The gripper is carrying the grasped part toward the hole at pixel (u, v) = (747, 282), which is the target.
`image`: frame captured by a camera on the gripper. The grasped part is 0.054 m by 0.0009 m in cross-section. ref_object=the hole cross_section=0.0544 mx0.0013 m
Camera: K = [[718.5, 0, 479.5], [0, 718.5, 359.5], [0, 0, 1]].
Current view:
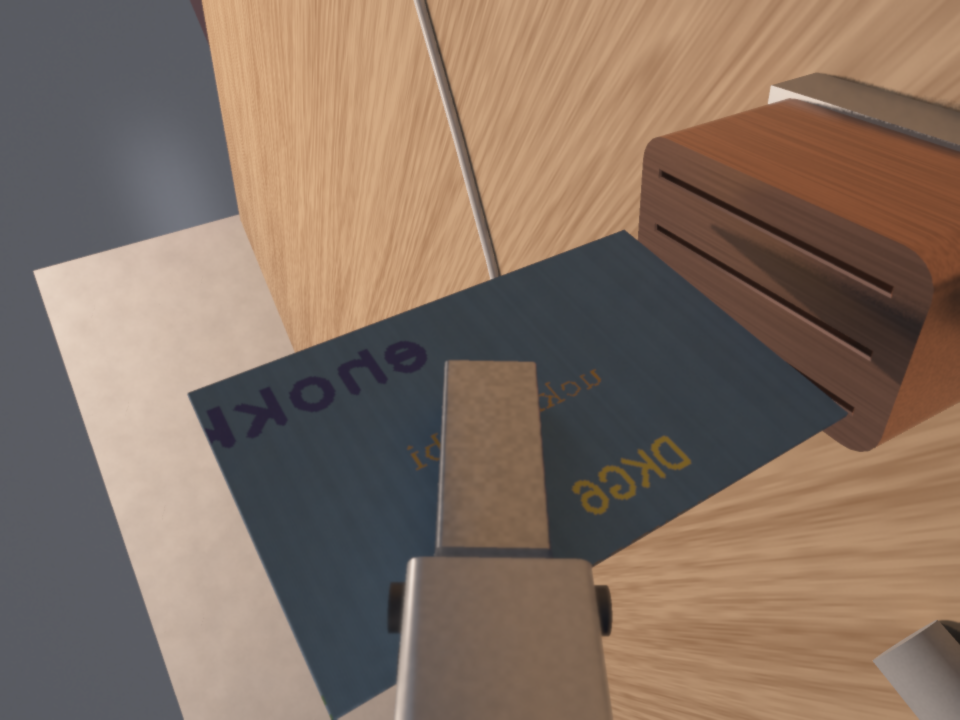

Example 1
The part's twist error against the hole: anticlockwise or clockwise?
The twist error is clockwise.

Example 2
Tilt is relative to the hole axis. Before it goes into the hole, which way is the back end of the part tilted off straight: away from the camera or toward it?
The back end is tilted 3° toward the camera.

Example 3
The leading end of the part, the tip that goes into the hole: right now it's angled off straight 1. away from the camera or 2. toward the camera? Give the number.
1

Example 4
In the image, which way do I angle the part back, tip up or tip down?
Tip down

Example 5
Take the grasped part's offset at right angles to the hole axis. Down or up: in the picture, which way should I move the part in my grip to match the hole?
up

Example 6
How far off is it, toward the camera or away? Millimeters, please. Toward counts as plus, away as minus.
+5.9 mm
